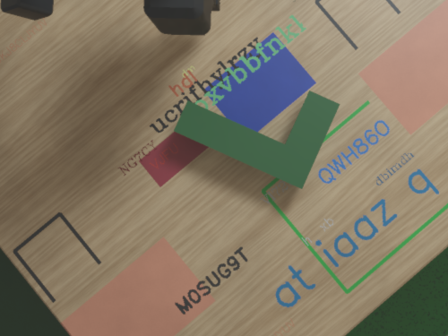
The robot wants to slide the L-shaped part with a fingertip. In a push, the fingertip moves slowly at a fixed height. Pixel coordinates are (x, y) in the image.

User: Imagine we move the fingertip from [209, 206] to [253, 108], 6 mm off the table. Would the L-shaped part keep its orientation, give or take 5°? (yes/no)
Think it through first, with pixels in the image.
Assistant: In the image, it goes mostly up.
The center of mass is at [265, 139].
The push's line passes left of the center of mass.
Pushing up, left of the center of mass, turns it clockwise.
Answer: no
